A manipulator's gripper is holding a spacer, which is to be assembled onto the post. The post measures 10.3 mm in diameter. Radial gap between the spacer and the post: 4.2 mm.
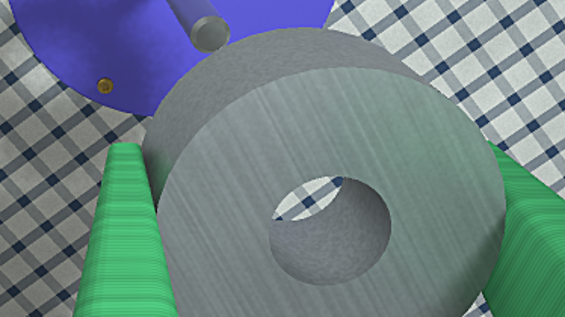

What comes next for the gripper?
It's lined up and straight, so slide it straight on.
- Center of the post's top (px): (211, 36)
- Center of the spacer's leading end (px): (291, 172)
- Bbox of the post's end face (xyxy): [196, 22, 227, 51]
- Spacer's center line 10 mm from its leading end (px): (313, 207)
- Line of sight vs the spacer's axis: 36 degrees
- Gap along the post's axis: 61.7 mm
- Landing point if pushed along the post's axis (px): (203, 39)
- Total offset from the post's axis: 2.2 mm
